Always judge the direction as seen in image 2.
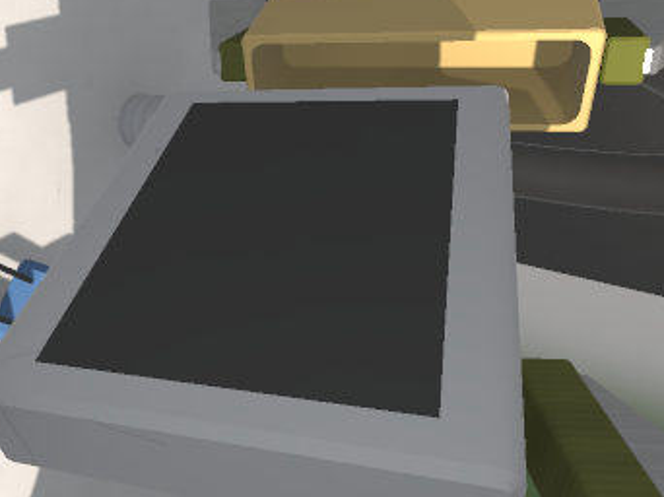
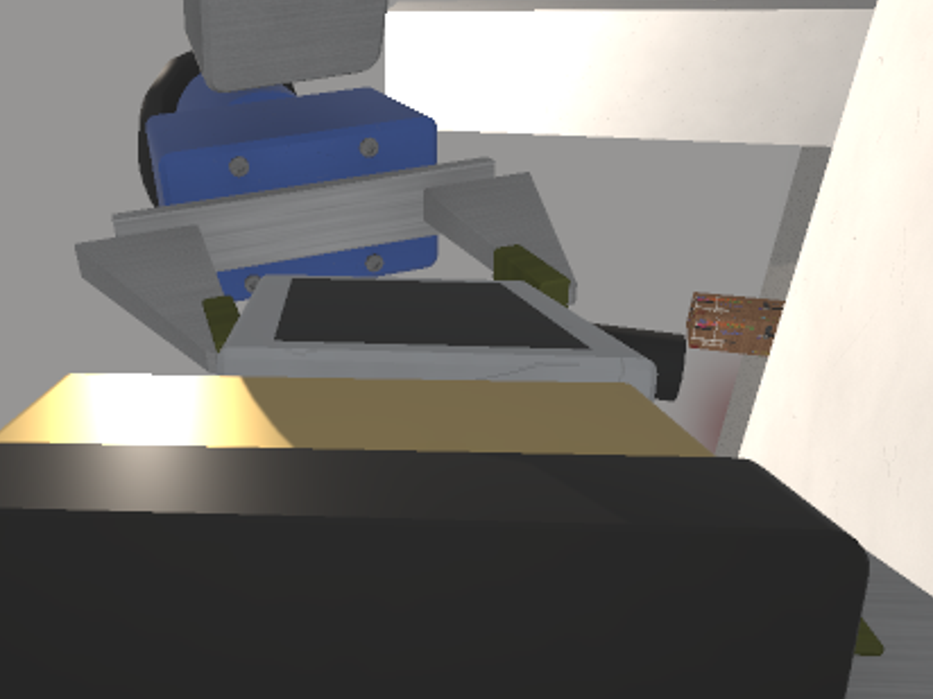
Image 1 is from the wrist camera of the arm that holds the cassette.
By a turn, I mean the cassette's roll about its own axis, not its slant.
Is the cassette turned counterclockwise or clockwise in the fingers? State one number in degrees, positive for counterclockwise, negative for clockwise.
-9
